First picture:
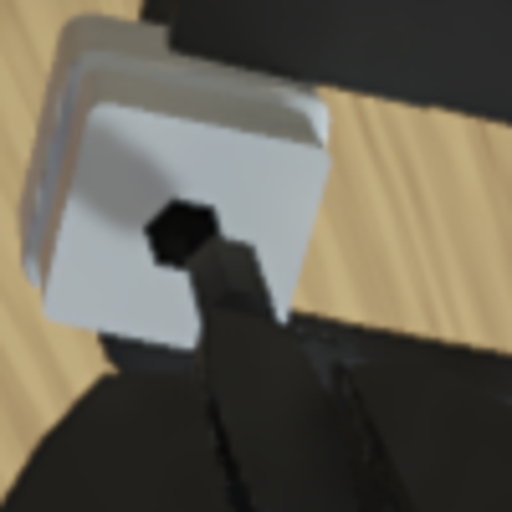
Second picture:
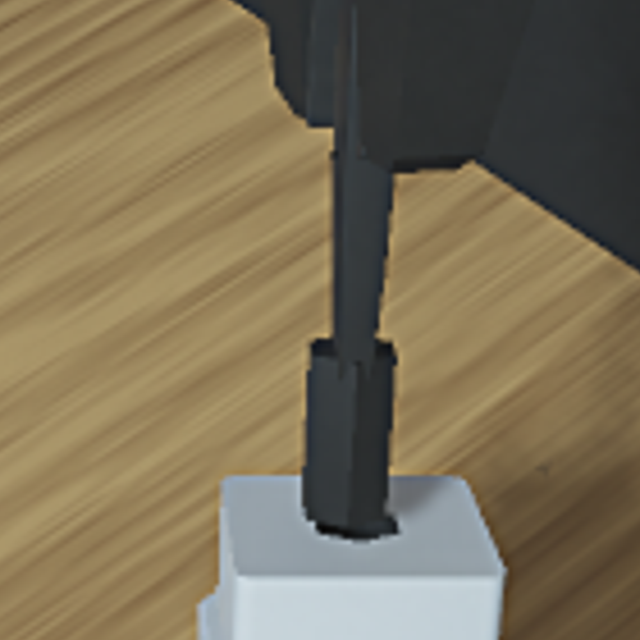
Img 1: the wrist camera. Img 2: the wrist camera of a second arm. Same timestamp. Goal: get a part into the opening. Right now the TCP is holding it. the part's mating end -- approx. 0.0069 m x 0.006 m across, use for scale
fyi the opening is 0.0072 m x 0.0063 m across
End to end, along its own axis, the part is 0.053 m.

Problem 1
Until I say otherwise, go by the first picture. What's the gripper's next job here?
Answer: Move the part 2 mm left and 3 mm towards the camera. Then slide it straight in.
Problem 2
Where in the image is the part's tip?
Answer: (223, 270)
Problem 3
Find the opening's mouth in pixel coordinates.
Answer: (184, 235)
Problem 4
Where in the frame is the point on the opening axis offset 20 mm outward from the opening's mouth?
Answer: (208, 326)
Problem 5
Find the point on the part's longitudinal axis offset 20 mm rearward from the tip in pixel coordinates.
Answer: (252, 365)
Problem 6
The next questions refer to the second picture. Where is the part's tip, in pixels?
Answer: (343, 512)
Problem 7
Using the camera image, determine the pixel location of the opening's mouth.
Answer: (356, 524)
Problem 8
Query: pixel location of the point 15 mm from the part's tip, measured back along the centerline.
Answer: (354, 314)
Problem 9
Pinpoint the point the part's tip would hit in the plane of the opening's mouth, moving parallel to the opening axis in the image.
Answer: (341, 542)
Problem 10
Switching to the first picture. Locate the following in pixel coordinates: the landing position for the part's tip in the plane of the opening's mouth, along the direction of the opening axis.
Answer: (220, 260)
